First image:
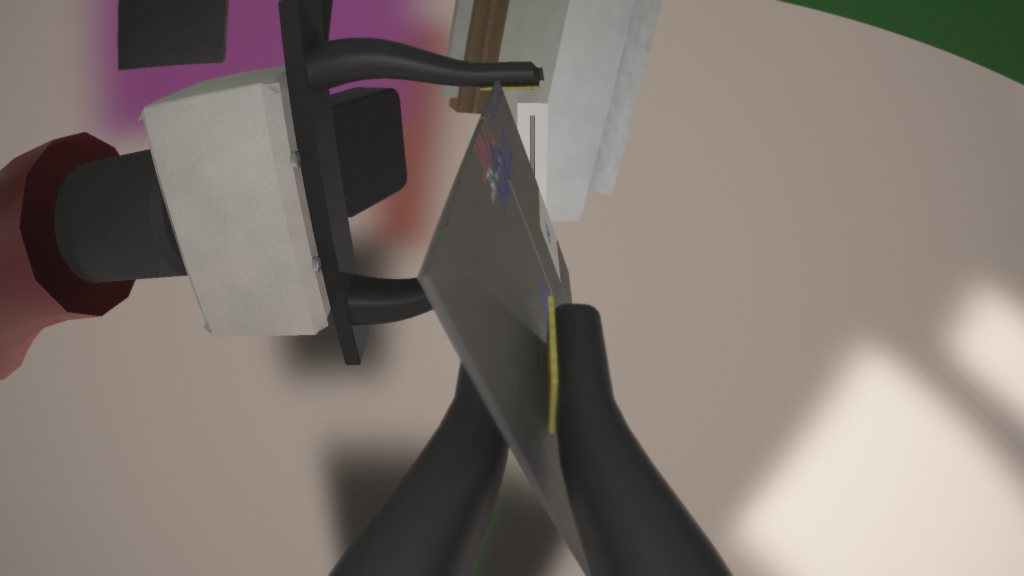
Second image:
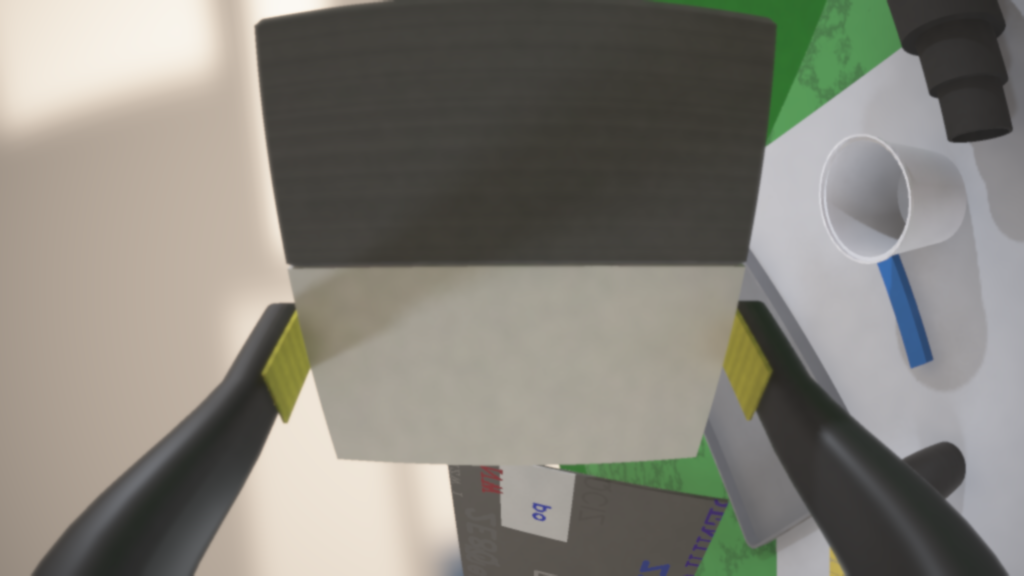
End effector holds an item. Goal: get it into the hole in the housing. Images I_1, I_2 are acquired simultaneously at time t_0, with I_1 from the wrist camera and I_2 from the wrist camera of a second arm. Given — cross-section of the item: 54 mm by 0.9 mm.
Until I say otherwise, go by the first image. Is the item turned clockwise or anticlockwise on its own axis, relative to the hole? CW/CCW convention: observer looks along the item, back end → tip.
anticlockwise
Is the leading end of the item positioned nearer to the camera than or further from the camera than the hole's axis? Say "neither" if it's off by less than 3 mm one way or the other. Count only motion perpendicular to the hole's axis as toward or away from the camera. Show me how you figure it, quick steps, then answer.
The first image: tip at x=535, y=183, hole at x=532, y=214
The second image: tip at x=582, y=474, hole at x=516, y=449
Let g be the gap along the axis, d the offset away from the first image's camera, and s the offset to the right in the first image
s ≈ 0.9 mm
In the first image it looks -7.6 mm out along the axis: 0.41 g + 0.91 d - 0.01 s = -7.6
In the second image it looks 4.8 mm out along the axis: 0.7 g - 0.72 s = 4.8
Solving: g = 7.8 mm, d = -11.8 mm
So: nearer
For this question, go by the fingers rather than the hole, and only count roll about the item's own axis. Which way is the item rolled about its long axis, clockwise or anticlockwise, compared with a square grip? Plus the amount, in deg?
19 degrees anticlockwise
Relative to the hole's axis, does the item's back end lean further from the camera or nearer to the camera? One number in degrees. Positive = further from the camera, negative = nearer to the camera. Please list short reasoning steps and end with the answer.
Tip at x=535, y=183
50 mm back along its center line: x=536, y=296
If it were straight, that would be at x=536, y=296
The difference has a component of 0.0 px further from the camera
At about 5.27 px/mm, that's 0.0 / 5.27 = 0.0 mm
Its back end leans asin(0.0 / 50) = 0° that way
So: 0
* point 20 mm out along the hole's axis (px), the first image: x=532, y=249
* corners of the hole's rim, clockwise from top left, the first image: x=530, y=119, x=535, y=119, x=533, y=295, x=529, y=295
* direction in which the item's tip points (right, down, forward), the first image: [0.04, -0.54, 0.84]
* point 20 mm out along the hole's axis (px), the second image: x=516, y=518
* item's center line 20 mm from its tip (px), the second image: x=574, y=536
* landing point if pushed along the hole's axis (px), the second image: x=586, y=444
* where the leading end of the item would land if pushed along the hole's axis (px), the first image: x=535, y=172
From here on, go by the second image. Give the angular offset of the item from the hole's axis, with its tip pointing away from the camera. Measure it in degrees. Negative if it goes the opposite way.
0
